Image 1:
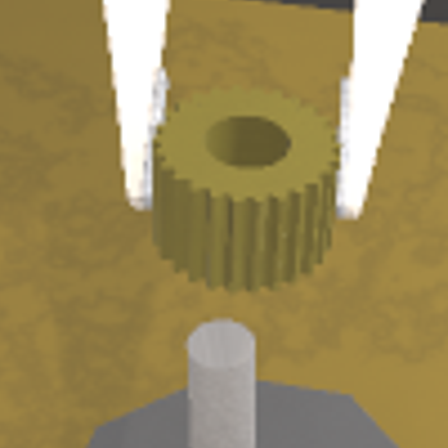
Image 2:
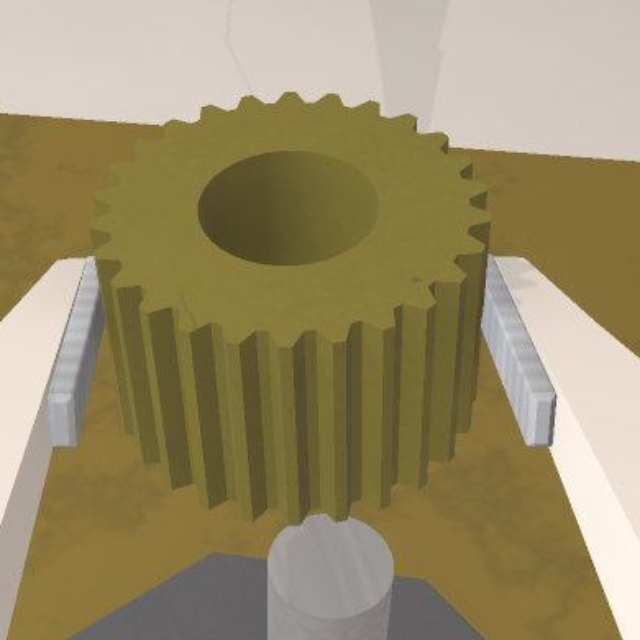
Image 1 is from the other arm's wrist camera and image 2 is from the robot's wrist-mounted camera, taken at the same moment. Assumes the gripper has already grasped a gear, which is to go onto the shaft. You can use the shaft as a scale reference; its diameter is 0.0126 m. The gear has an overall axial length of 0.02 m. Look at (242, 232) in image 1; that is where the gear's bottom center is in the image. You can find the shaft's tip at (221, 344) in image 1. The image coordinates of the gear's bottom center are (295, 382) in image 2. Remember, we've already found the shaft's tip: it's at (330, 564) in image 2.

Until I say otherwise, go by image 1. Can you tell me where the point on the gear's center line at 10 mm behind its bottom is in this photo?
(245, 187)
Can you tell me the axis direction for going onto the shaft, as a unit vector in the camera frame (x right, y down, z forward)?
[-0.05, 0.74, 0.67]
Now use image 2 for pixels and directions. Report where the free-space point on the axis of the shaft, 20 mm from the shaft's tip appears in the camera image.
(338, 430)
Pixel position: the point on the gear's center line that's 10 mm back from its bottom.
(292, 297)
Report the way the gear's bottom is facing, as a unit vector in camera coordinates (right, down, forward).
[0.06, 0.76, 0.65]
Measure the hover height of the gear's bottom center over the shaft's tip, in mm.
27 mm
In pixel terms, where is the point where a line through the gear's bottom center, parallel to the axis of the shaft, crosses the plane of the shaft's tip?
(290, 568)
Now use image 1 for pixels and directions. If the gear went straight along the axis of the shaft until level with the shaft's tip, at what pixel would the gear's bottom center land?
(243, 343)
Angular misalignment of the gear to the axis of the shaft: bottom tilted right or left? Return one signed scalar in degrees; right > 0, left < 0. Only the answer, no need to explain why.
-3
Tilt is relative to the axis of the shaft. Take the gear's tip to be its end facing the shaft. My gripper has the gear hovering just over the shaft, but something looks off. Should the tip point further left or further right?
Further right.
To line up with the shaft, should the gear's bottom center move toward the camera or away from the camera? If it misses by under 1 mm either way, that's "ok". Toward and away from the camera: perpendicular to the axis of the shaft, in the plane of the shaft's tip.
ok
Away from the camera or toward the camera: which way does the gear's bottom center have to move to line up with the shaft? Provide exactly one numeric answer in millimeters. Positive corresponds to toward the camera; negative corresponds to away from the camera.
0
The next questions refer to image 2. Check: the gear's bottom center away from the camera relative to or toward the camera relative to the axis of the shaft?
Toward
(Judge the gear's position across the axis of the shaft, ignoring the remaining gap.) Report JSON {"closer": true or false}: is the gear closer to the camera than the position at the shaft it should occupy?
{"closer": true}
